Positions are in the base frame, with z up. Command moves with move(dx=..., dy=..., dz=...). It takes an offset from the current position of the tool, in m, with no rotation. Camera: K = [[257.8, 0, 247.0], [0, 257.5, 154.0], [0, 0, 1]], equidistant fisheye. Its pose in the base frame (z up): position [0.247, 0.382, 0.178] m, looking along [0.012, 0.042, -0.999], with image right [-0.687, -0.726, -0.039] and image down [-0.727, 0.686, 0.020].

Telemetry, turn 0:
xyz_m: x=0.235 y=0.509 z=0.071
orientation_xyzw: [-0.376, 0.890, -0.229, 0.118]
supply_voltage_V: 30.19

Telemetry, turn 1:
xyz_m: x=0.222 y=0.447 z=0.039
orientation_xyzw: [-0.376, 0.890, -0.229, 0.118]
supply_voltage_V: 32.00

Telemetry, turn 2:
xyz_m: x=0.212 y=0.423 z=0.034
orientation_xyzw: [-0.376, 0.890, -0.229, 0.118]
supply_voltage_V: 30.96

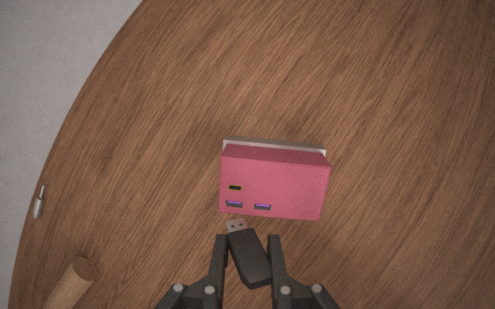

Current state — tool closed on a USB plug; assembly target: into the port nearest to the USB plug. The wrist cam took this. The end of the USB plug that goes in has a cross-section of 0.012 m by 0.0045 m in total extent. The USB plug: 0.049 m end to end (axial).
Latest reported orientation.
[-0.376, 0.890, -0.229, 0.118]
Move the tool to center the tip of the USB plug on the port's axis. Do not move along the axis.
move(dx=0.002, dy=0.003, dz=0.000)
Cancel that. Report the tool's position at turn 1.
x=0.222 y=0.447 z=0.039
